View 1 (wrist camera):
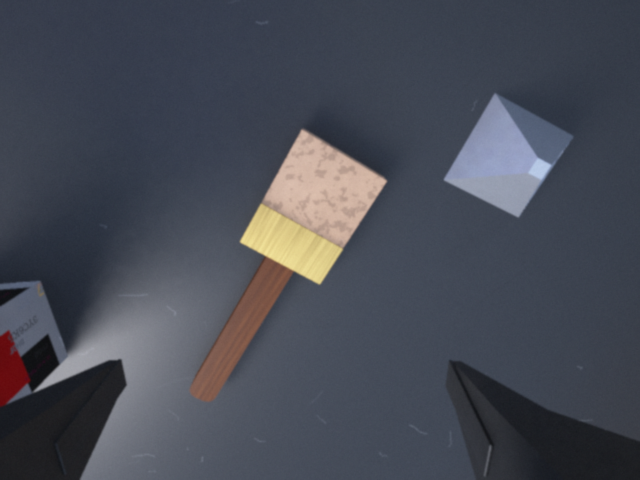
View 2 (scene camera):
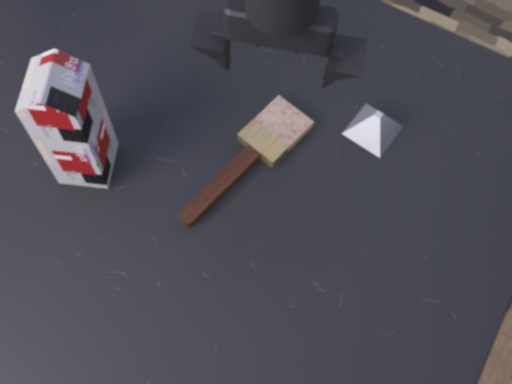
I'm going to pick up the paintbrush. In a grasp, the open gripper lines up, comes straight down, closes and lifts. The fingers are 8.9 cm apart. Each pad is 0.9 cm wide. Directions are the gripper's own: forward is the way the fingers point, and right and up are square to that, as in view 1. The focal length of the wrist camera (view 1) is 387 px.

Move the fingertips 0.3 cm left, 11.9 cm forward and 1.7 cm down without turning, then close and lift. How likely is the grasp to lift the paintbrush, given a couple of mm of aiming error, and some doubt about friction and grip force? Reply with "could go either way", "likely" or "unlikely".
could go either way

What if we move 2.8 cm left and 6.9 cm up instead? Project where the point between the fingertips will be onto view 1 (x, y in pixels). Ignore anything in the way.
(146, 110)

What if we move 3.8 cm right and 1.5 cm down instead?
(416, 415)

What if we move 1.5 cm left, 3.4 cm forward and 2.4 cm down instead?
(255, 364)
